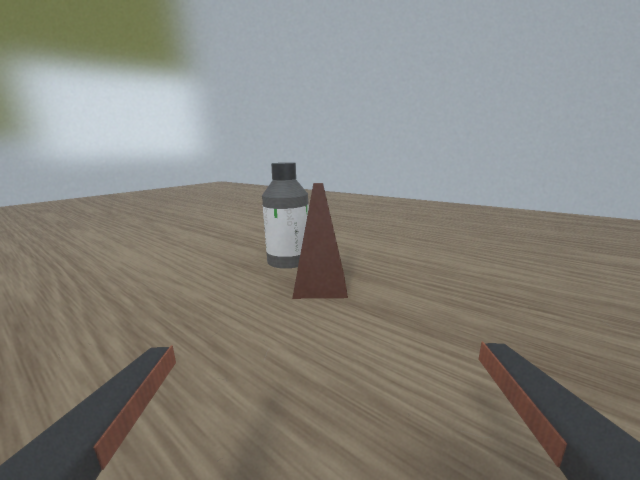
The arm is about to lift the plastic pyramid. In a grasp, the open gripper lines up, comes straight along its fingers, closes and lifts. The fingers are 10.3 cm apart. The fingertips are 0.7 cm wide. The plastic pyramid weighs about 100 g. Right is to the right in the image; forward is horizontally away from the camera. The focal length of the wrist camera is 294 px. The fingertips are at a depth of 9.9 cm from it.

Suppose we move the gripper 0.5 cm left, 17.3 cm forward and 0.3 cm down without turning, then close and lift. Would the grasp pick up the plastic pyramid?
No
